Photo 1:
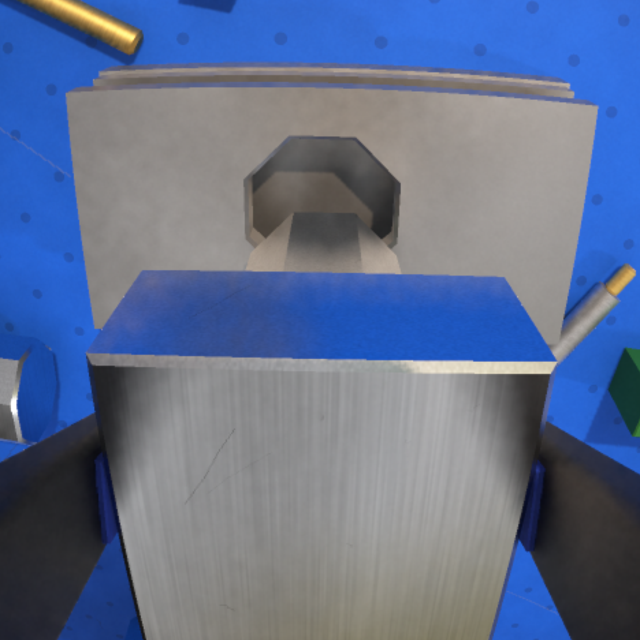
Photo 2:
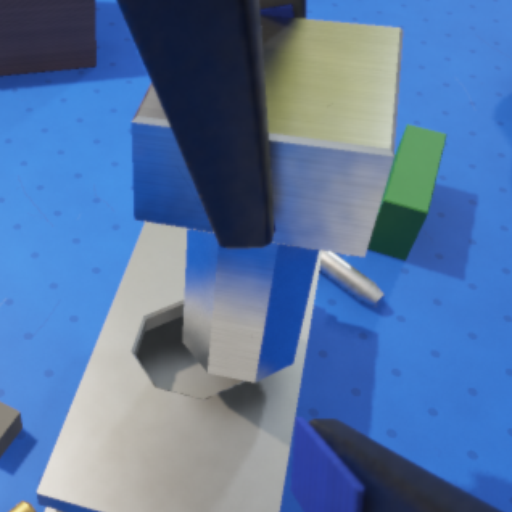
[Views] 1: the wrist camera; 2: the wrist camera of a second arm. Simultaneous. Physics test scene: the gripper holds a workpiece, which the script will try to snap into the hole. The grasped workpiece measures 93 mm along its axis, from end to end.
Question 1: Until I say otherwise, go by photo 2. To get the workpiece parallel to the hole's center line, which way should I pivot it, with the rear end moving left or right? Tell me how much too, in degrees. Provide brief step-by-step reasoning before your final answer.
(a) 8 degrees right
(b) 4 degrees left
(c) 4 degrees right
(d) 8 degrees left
Tip at [240, 338]
50 mm back along its center line: [257, 217]
If it were straight, that would be at [269, 224]
The difference has a component of 13.3 px left
At about 3.76 px/mm, that's 13.3 / 3.76 = 3.5 mm
Its rear end leans asin(3.5 / 50) = 4° that way, so its tip points right
Answer: c
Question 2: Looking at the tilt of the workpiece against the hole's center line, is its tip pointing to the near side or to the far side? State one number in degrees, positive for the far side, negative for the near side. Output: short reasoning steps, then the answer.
Tip at [240, 338]
50 mm back along its center line: [257, 217]
If it were straight, that would be at [269, 224]
The difference has a component of 4.4 px to the far side
At about 2.5 px/mm, that's 4.4 / 2.5 = 1.8 mm
Its rear end leans asin(1.8 / 50) = 2° that way, so its tip points to the near side
Answer: -2
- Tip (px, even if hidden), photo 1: [323, 279]
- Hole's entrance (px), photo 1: [321, 211]
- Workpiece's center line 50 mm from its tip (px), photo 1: [321, 379]
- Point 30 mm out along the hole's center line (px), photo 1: [315, 259]
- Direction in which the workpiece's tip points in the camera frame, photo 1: [0.00, -0.41, 0.91]
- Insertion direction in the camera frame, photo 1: [0.04, -0.48, 0.88]
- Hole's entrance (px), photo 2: [193, 347]
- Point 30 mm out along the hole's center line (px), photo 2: [203, 287]
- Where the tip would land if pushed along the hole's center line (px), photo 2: [236, 355]
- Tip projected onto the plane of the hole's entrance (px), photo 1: [324, 264]
